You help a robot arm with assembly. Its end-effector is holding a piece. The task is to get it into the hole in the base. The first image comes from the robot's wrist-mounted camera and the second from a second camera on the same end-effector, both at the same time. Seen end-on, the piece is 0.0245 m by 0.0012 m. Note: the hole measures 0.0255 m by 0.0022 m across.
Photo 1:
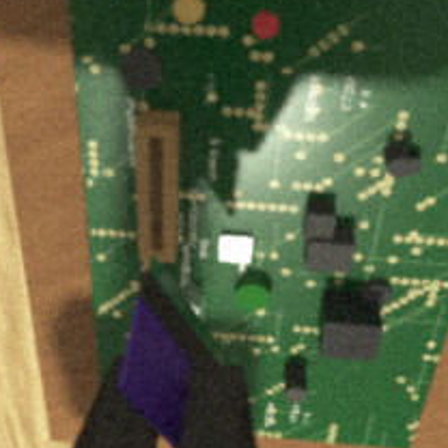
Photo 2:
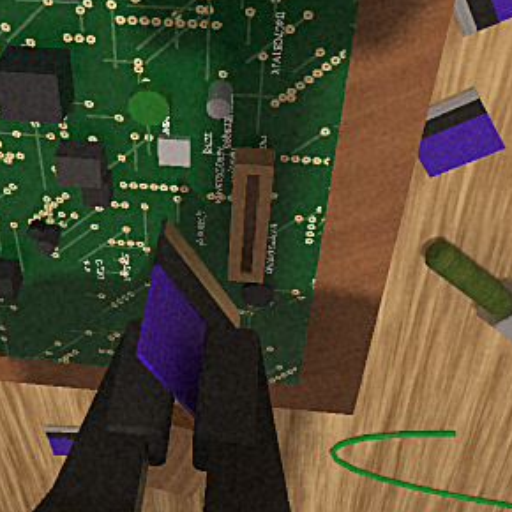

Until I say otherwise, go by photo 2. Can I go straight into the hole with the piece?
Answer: Not yet. Roll the piece 30° clockwise, as seen from its back end. Move the piece 7.5 mm right and 7.2 mm farther from the camera. Then guide it straight in.
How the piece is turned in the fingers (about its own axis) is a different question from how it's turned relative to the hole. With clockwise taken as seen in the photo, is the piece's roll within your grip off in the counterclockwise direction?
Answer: Yes
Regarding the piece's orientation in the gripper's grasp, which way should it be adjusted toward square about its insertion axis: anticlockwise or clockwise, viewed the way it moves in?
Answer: Clockwise
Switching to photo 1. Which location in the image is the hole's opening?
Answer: (156, 198)
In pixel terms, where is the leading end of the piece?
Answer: (186, 304)
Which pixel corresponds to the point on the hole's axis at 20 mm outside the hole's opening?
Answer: (140, 274)
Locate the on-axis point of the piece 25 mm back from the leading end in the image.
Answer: (169, 436)
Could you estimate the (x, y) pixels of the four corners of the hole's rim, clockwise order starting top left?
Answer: (149, 138), (162, 139), (162, 252), (151, 251)
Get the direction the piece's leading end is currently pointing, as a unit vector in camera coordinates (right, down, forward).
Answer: [0.10, -0.58, 0.81]
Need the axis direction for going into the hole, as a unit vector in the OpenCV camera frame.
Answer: [0.10, -0.58, 0.81]
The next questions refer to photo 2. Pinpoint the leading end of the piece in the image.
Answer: (202, 268)
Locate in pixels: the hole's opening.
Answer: (249, 227)
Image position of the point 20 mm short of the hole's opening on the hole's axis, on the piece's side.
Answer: (244, 309)
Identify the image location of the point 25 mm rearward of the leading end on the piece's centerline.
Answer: (186, 401)
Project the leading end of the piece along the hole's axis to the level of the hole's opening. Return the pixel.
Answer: (212, 195)
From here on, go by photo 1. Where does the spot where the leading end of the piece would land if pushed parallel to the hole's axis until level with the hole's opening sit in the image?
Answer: (195, 232)
